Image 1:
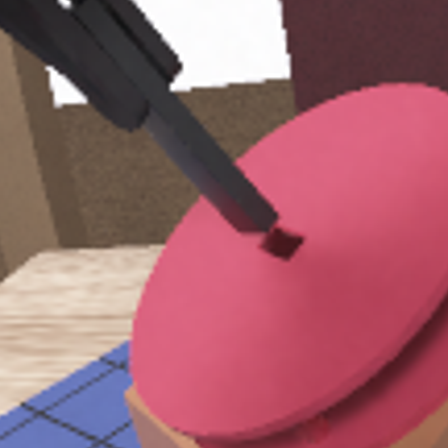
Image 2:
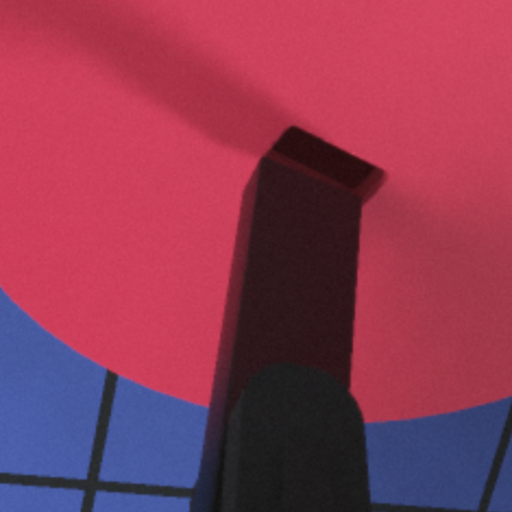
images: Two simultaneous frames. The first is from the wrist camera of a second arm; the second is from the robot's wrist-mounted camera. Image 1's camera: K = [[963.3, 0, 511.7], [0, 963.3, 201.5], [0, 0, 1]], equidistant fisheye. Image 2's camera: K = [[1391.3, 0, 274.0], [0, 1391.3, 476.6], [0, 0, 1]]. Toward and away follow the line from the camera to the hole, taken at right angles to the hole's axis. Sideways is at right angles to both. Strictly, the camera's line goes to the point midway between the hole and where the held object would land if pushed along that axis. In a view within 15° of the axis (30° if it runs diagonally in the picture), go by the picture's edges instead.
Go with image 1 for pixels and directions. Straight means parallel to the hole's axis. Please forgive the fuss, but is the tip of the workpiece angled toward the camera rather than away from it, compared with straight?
Yes
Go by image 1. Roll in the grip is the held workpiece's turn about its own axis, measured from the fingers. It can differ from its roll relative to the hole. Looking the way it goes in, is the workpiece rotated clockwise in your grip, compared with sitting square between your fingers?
Yes
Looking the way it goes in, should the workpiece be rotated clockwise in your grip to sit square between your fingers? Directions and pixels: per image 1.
No
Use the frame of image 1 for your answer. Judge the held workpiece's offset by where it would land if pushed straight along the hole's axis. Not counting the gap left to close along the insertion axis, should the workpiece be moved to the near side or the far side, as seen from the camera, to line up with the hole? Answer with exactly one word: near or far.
near
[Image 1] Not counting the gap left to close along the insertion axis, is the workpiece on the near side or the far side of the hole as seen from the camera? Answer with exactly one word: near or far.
far
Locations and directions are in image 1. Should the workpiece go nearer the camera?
Yes
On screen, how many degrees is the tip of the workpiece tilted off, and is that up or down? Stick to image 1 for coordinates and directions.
2°, down
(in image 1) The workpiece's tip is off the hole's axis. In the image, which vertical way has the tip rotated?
Down
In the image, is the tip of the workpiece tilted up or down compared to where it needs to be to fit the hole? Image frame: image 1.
down
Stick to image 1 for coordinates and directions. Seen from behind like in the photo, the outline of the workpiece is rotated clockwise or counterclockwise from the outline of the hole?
counterclockwise
